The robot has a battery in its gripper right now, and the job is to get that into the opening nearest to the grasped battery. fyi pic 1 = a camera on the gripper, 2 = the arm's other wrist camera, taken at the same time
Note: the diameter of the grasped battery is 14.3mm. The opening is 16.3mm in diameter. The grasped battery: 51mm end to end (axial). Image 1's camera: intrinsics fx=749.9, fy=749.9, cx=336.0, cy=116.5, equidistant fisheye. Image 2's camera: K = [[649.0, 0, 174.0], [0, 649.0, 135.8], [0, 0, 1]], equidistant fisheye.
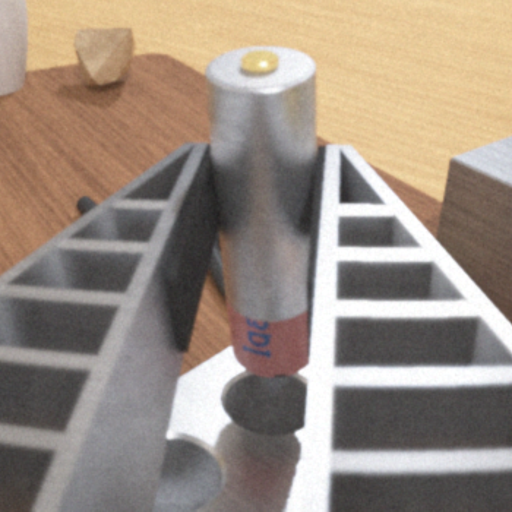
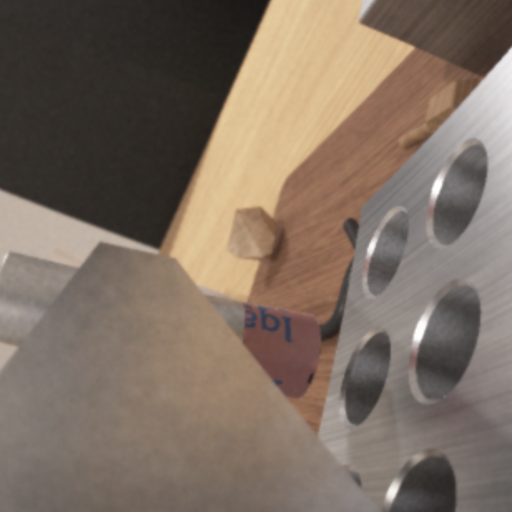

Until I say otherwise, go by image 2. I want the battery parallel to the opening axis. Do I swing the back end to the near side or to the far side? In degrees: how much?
far side, 3 degrees
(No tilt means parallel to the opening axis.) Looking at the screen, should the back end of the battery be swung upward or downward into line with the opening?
upward
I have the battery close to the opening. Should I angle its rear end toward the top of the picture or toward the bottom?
Top
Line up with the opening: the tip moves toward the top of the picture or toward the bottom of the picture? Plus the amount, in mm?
down, 0.5 mm
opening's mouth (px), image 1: (271, 399)
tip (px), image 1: (275, 347)
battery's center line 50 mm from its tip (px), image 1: (260, 65)
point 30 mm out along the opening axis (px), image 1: (281, 252)
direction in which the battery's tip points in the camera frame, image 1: [-0.01, 0.89, 0.46]
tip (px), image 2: (304, 356)
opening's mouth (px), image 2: (363, 377)
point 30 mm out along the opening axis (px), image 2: (195, 324)
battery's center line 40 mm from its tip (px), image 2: (60, 310)
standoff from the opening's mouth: 10.9 mm
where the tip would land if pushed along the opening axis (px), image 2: (363, 374)
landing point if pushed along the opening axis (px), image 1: (272, 395)
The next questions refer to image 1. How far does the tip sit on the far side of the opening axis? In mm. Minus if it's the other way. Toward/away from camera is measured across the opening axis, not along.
0.8
